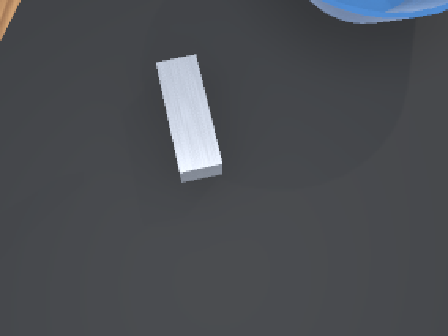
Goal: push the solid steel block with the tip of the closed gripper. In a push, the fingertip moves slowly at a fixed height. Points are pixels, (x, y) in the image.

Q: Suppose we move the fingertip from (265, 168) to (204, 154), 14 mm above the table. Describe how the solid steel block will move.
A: It slides, and turns clockwise by about 20° (seen from above).
